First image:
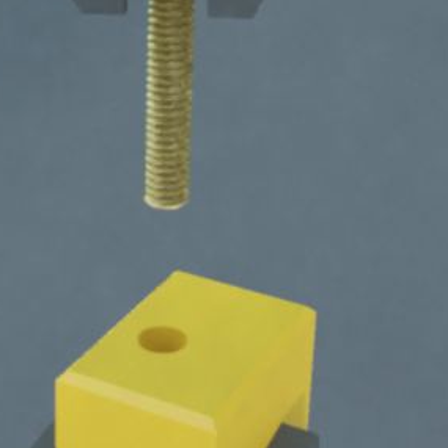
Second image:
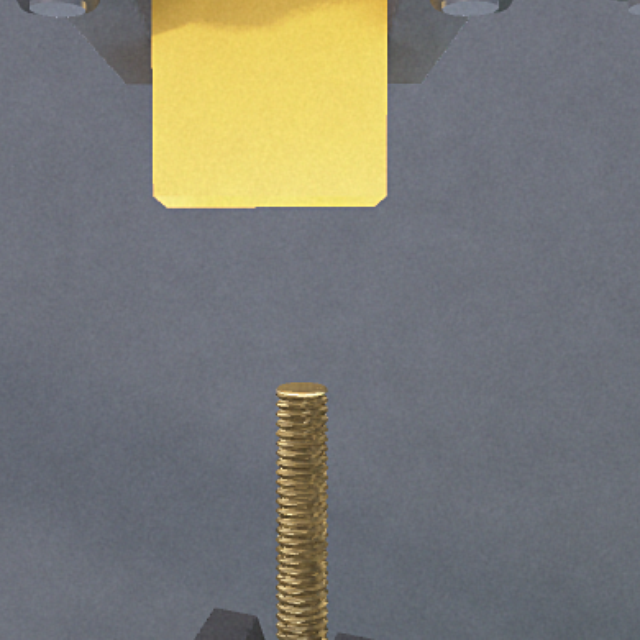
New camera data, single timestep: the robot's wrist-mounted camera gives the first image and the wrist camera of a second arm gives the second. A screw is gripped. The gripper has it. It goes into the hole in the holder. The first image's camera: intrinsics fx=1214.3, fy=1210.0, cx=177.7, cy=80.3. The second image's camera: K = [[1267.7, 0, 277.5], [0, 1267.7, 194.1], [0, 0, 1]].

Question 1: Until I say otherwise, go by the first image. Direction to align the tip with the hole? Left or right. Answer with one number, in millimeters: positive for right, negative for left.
0.0

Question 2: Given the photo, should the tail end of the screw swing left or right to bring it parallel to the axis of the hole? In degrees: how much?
0°
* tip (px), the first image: (166, 200)
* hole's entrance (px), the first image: (162, 339)
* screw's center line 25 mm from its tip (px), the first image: (171, 18)
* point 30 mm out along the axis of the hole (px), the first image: (168, 138)
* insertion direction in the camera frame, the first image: [-0.03, 0.94, 0.34]
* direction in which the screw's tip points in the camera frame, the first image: [-0.03, 0.94, 0.34]
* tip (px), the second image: (302, 387)
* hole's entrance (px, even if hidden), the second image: (302, 199)
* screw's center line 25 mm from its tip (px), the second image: (302, 605)
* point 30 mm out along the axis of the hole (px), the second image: (302, 465)
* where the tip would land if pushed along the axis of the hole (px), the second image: (302, 199)
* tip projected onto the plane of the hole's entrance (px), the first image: (162, 339)

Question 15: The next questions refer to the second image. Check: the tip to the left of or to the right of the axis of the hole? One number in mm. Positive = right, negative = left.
0.0
